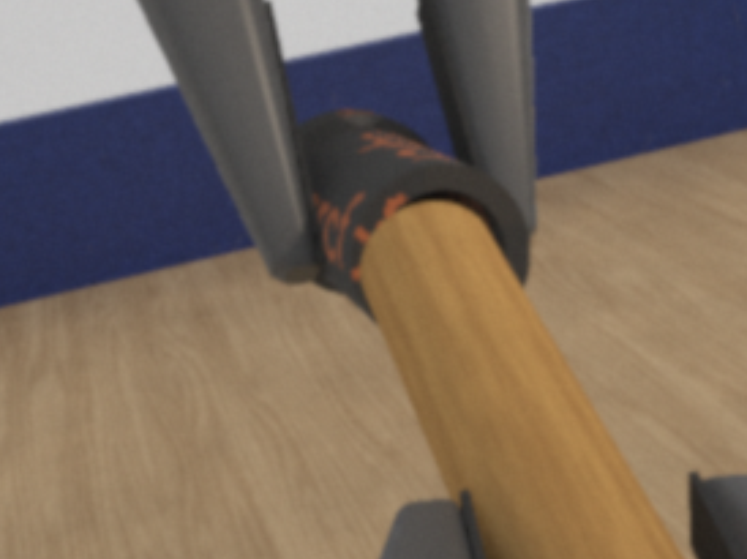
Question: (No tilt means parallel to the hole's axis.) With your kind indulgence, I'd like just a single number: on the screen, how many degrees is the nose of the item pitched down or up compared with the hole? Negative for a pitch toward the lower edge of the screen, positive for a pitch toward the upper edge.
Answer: +18°
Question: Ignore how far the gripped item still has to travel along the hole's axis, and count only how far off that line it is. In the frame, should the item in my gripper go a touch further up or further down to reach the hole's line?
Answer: down
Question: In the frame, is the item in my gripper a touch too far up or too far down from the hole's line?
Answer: up
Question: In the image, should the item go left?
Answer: No
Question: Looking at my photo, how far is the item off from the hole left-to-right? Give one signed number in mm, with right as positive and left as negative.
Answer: -4.2 mm
